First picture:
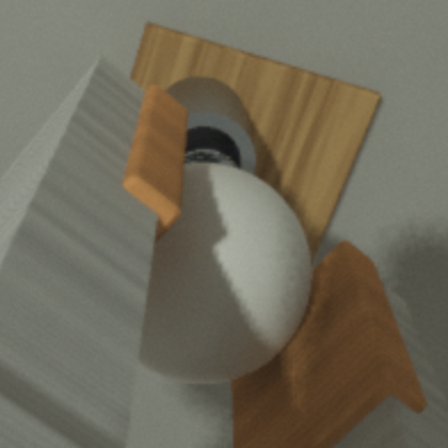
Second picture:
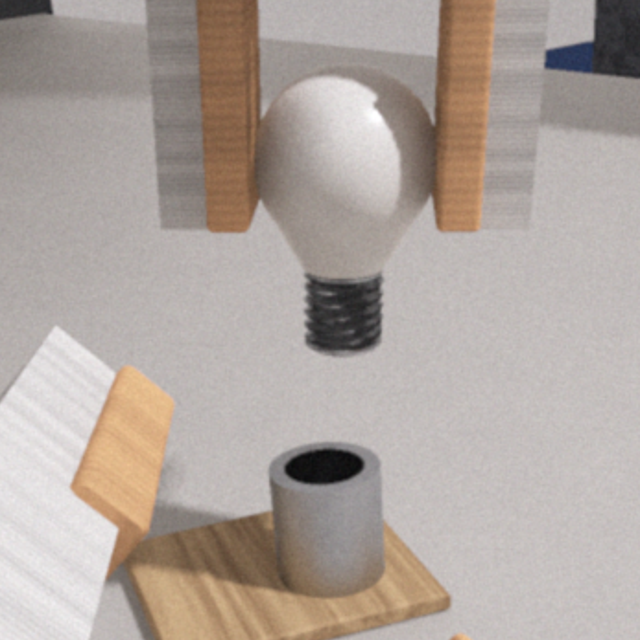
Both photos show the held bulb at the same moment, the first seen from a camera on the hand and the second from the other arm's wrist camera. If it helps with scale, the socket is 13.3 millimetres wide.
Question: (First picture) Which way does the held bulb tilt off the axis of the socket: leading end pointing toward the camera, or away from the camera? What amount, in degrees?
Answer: away, 3°
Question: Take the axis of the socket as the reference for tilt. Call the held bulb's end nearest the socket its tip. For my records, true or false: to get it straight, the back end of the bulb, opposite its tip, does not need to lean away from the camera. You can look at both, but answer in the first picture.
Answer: False
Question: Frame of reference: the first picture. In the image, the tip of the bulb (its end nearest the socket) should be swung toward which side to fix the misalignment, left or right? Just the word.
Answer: left
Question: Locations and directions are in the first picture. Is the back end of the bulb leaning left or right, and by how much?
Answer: Left, 2°
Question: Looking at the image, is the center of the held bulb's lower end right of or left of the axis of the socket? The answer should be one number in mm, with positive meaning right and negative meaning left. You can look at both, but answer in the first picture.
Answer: 0
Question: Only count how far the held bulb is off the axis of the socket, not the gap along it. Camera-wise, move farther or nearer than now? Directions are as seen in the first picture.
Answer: Farther
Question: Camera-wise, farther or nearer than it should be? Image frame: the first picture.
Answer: Nearer
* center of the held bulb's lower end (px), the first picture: (204, 185)
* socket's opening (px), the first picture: (203, 162)
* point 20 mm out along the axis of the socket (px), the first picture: (208, 213)
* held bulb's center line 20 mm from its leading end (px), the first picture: (202, 245)
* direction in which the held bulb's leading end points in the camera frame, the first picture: [0.00, -0.37, 0.93]
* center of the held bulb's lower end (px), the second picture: (343, 343)
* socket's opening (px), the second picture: (324, 466)
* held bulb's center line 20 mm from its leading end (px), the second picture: (344, 211)
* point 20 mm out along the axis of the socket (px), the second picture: (316, 352)
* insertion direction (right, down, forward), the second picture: [0.10, 0.87, 0.48]
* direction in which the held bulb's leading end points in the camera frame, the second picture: [0.03, 0.87, 0.49]
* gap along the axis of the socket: 23 mm
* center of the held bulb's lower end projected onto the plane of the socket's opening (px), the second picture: (350, 476)
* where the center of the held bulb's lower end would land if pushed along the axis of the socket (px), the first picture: (198, 130)
